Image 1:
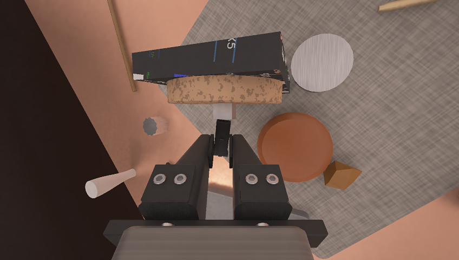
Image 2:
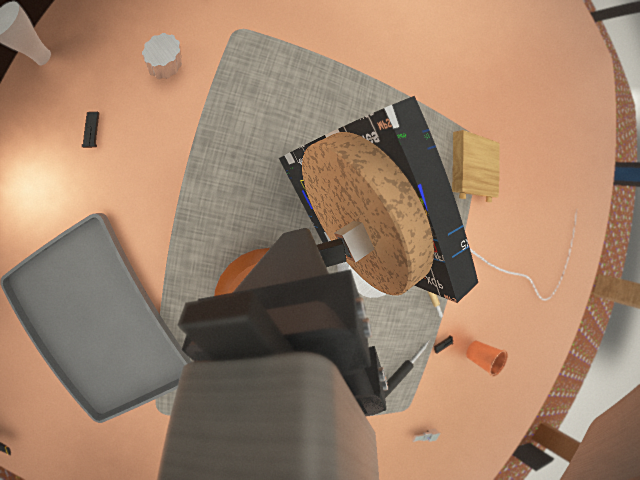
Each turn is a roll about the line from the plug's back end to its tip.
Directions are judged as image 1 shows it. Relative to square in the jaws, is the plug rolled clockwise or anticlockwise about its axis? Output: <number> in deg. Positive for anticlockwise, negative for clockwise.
-1
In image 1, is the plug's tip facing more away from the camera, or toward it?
Toward
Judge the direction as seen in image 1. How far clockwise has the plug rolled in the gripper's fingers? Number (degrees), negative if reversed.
1
